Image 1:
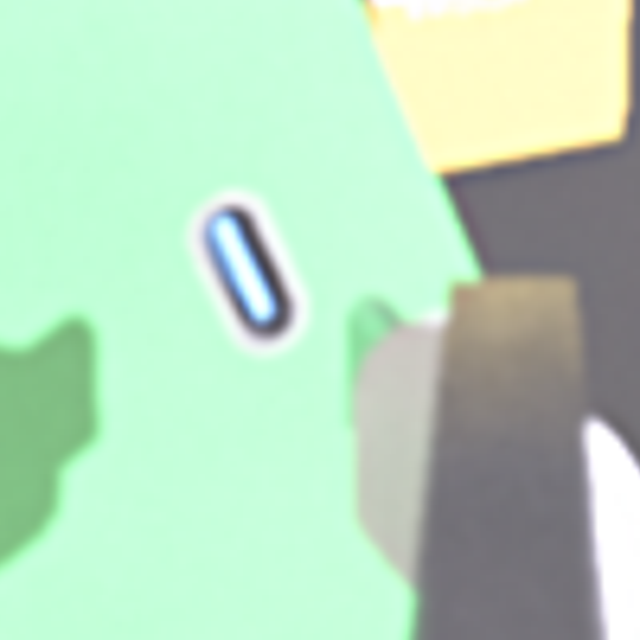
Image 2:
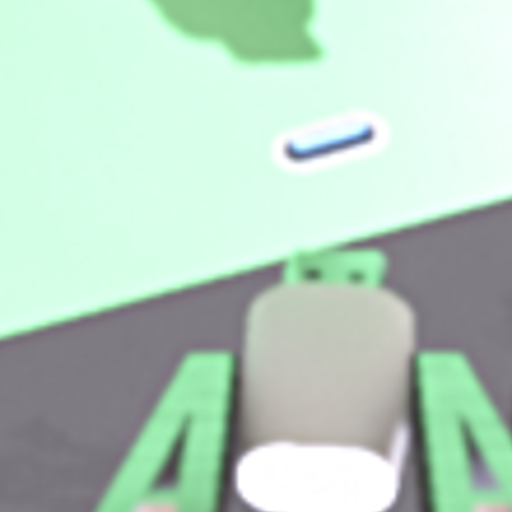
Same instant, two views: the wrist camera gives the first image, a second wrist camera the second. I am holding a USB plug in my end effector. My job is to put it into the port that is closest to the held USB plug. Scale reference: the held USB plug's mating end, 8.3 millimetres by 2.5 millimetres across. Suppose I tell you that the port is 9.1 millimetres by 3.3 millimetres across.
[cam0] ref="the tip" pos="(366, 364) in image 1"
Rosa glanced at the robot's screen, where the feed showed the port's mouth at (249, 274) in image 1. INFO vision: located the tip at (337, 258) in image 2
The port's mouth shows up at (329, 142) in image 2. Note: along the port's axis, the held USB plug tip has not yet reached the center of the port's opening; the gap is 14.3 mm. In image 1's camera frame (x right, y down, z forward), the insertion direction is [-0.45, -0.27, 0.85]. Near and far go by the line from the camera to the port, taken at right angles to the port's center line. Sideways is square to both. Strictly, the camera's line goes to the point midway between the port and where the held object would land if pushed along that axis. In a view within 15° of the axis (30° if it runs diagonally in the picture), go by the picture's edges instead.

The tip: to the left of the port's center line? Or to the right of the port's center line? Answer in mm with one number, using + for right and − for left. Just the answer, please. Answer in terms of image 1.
1.0
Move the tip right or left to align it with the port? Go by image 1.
left
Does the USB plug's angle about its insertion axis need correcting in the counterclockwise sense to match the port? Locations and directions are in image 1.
Yes.
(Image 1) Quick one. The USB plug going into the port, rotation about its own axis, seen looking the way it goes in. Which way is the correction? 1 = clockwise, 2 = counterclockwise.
2
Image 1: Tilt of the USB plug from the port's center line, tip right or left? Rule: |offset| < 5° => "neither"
neither
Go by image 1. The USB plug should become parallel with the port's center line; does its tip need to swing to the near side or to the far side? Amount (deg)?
2° to the far side
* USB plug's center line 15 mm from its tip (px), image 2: (325, 389)
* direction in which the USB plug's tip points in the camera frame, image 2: [0.07, -0.70, 0.71]
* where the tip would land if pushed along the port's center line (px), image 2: (340, 147)
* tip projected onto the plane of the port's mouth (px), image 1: (258, 256)
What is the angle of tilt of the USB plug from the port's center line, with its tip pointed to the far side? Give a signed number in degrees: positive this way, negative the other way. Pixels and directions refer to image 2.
0
